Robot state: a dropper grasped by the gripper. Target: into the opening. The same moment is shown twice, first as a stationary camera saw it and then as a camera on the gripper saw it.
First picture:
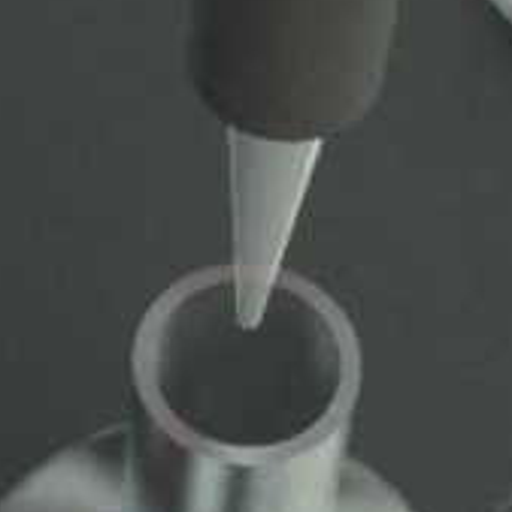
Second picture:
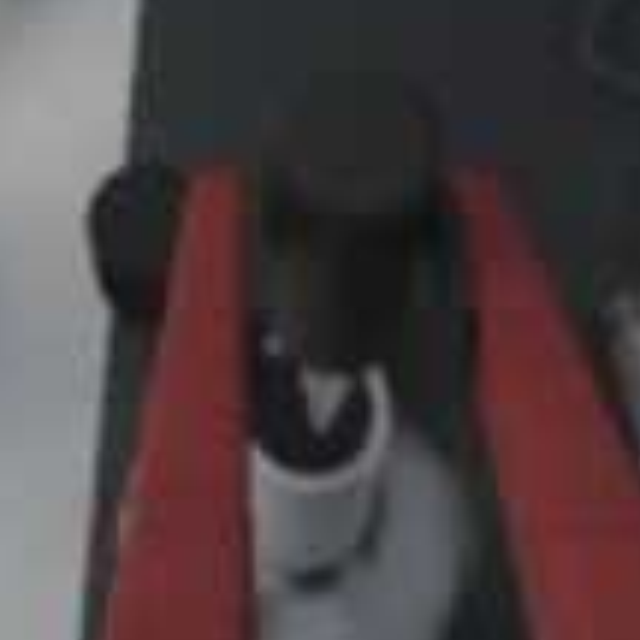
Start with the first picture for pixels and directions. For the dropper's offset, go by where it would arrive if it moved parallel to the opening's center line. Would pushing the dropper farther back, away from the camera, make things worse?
Yes

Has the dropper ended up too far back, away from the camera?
Yes
